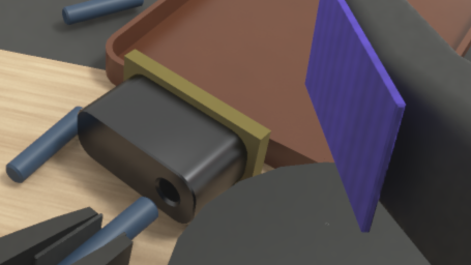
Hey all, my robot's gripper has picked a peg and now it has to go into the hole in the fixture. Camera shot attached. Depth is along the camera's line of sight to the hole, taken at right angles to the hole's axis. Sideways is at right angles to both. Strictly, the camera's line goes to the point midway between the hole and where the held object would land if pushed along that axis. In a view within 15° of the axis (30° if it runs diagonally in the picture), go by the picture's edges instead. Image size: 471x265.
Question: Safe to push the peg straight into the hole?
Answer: Yes. It's lined up and straight, so slide it straight in.
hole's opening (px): [167, 192]
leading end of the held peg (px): [150, 206]
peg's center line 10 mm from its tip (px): [126, 226]
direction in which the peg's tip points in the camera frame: [0.70, -0.47, 0.54]
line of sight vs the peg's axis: 61°
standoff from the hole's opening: 7.6 mm
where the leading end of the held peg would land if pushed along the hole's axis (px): [167, 192]
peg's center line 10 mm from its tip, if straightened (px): [126, 226]
